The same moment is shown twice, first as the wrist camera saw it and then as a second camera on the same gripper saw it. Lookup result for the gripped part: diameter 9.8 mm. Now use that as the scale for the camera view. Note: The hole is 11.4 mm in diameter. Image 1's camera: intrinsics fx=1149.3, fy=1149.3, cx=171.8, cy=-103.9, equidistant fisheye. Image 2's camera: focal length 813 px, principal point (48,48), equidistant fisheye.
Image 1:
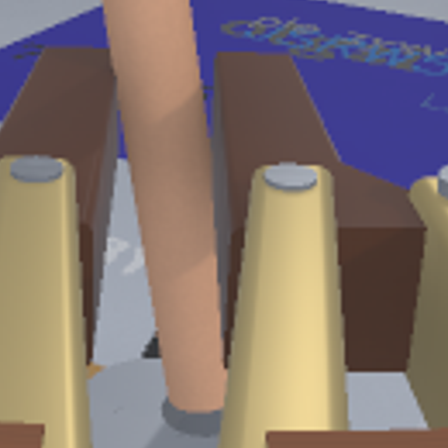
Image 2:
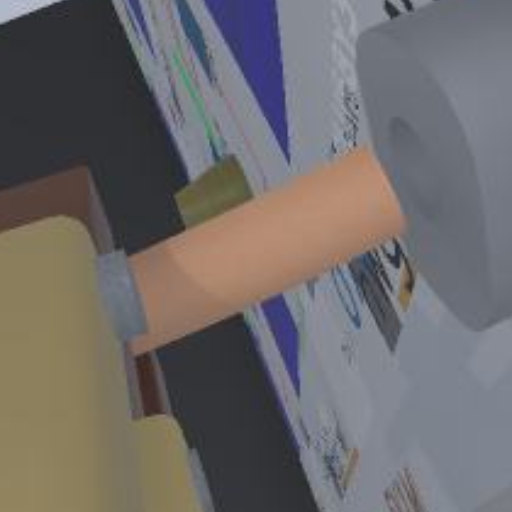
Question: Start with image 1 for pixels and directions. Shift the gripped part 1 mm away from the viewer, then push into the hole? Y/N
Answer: No. Tilt the gripped part's rear end 9° to the right and 7° toward the viewer, pivoting on its tip. Then make that move, and slide it straight in.
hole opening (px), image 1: (205,409)
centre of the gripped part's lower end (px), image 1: (206,391)
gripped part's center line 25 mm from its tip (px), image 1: (178,212)
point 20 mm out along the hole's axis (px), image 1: (208,280)
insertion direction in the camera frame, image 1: [0.00, 0.98, 0.22]
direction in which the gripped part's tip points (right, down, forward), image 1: [0.14, 0.98, 0.10]
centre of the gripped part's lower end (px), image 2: (386,187)
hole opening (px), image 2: (414,169)
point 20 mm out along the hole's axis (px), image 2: (233,245)
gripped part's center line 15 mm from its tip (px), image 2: (250,254)
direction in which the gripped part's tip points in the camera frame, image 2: [0.87, -0.45, -0.20]
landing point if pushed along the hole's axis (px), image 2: (419,172)
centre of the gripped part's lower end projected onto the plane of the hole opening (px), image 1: (206,414)
